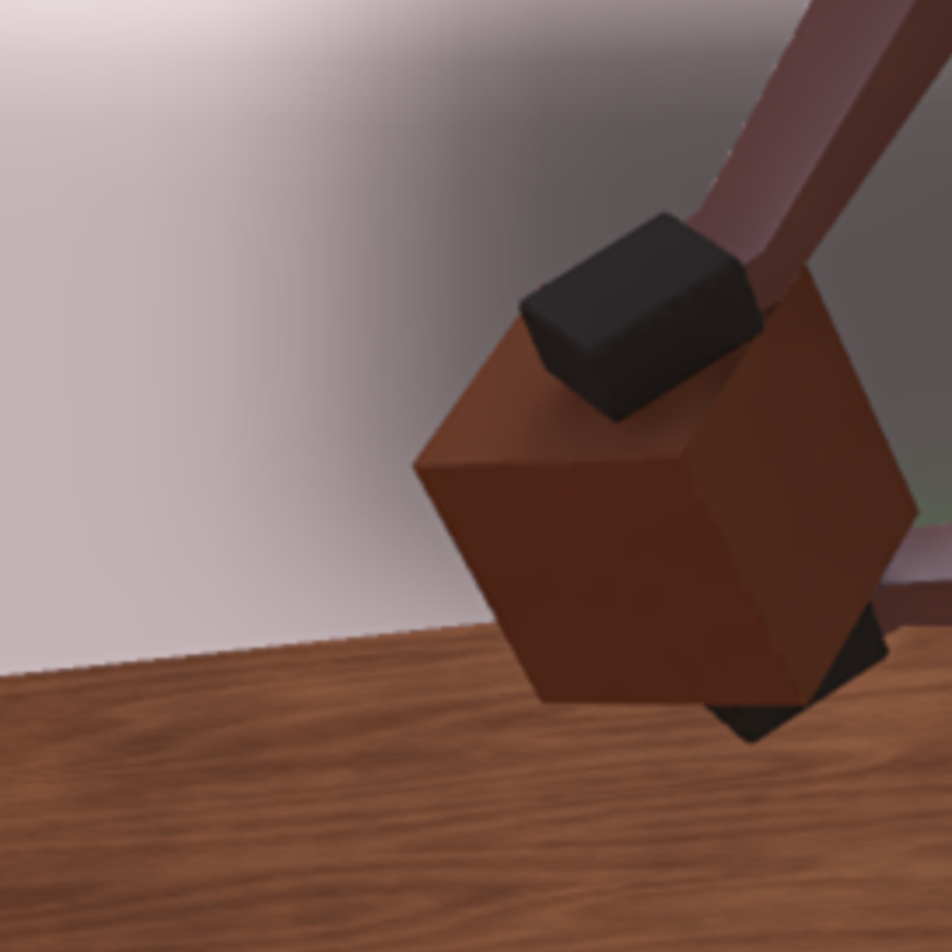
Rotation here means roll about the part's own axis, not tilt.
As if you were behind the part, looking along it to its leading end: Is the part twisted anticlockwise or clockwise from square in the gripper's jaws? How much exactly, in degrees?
clockwise, 5°
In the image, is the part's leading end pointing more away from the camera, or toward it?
toward
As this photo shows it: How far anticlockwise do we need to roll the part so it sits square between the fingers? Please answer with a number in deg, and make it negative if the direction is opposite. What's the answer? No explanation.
-5
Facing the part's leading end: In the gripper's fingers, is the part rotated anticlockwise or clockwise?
anticlockwise
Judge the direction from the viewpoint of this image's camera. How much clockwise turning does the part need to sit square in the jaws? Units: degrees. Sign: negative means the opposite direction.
5
